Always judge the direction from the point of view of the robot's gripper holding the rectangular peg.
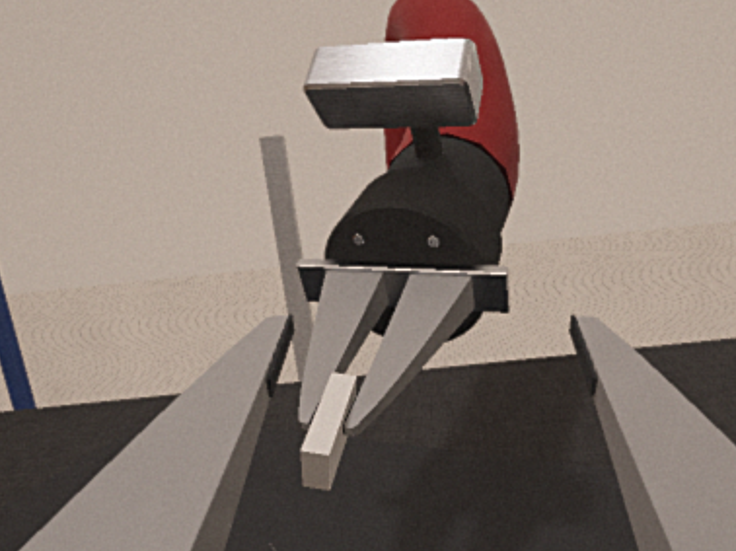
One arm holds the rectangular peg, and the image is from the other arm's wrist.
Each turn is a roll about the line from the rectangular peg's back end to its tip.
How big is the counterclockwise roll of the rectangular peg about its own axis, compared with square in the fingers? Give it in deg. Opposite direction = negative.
11
